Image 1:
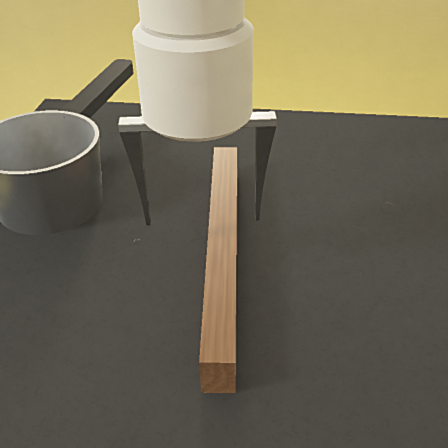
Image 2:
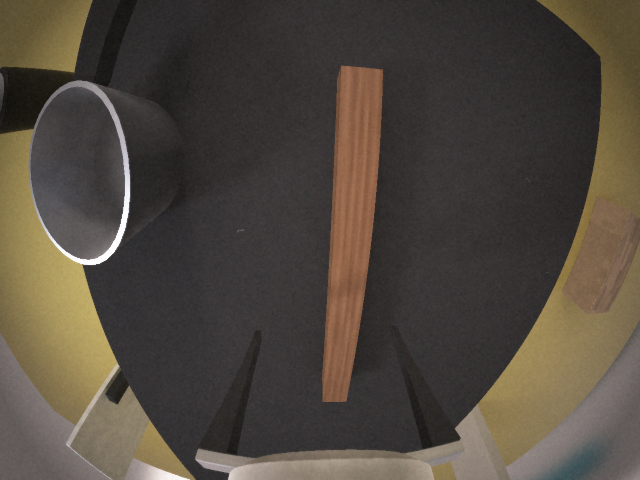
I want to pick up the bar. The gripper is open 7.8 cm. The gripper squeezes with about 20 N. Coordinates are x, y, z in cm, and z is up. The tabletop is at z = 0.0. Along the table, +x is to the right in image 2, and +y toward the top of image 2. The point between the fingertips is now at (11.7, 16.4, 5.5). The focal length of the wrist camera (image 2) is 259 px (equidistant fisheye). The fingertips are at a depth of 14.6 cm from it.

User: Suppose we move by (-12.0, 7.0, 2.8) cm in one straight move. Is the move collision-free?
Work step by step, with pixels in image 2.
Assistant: Path of the gripper's tip: (326, 333) to (89, 240)
Height above the table: 5.5 cm to 8.2 cm
Nothing is in the way.
Answer: Yes

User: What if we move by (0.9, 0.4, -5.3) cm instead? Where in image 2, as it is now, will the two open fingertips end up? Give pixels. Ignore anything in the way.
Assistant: (285, 283) and (387, 279)

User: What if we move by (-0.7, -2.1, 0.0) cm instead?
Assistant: (255, 356) and (375, 354)

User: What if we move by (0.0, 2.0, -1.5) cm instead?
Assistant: (261, 293) and (390, 288)

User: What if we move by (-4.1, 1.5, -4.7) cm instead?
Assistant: (218, 274) and (321, 272)
